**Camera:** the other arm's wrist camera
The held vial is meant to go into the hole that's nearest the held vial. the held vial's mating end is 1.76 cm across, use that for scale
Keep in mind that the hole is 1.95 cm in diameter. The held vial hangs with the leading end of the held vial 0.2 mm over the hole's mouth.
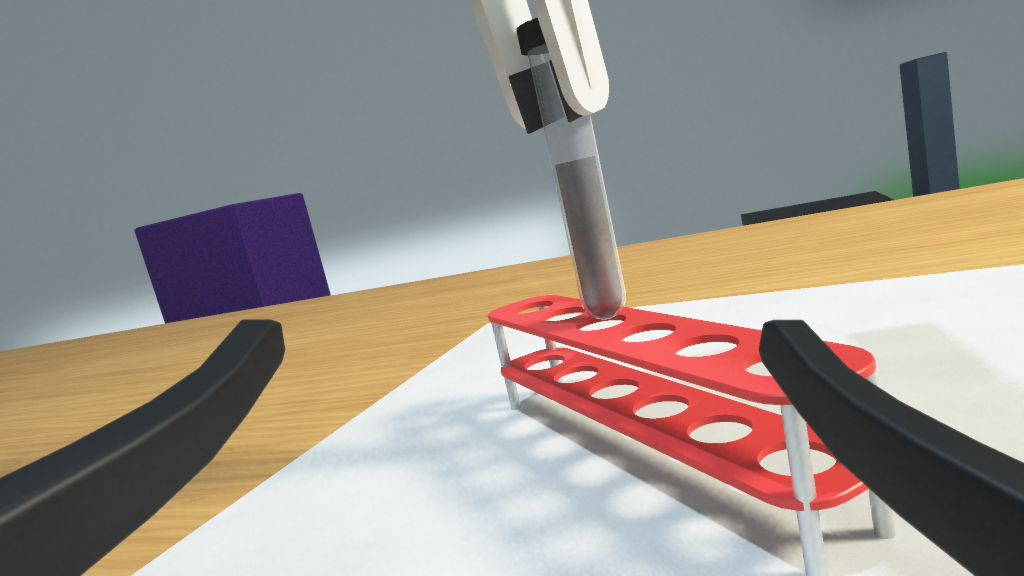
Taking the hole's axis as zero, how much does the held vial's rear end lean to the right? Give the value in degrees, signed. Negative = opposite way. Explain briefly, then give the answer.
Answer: Tip at (607, 317)
50 mm back along its center line: (580, 189)
If it were straight, that would be at (581, 189)
The difference has a component of 0.9 px to the left
At about 2.72 px/mm, that's 0.9 / 2.72 = 0.3 mm
Its rear end leans asin(0.3 / 50) = 0° that way
Answer: 0
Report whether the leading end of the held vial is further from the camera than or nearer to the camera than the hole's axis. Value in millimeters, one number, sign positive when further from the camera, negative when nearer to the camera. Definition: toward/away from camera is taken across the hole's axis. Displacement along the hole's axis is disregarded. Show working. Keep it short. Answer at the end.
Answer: Tip at (607, 317), hole at (600, 322)
Gap along the axis ≈ 0.2 mm
Pushed straight in, it lands at (607, 318)
Its miss has a component of 2.4 px further from the camera
Scale that way ≈ 0.67 px/mm
Offset = 2.4 / 0.67 = 3.6 mm
Answer: 3.6
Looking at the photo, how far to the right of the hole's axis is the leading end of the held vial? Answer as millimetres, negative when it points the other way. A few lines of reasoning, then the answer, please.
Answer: Tip at (607, 317), hole at (600, 322)
Gap along the axis ≈ 0.2 mm
Pushed straight in, it lands at (607, 318)
Its miss has a component of 7.4 px to the right
Scale that way ≈ 2.64 px/mm
Offset = 7.4 / 2.64 = 2.8 mm
Answer: 2.8
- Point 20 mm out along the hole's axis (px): (590, 271)
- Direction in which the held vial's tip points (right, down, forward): [0.22, 0.96, 0.17]
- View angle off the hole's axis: 75°
